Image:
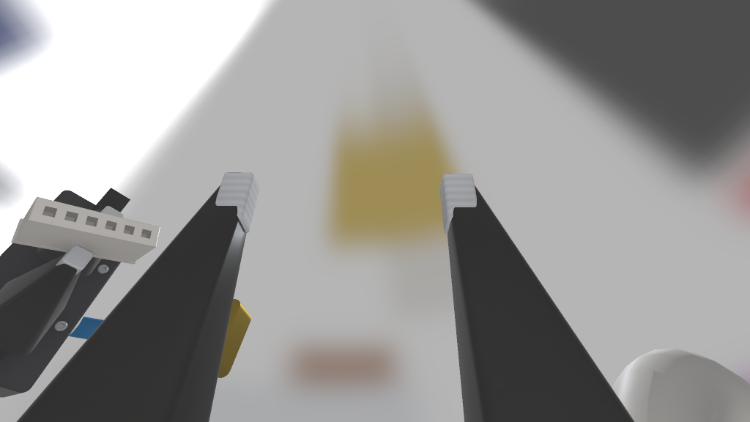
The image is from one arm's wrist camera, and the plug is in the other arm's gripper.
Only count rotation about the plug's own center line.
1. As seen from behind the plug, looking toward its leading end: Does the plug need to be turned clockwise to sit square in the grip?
No
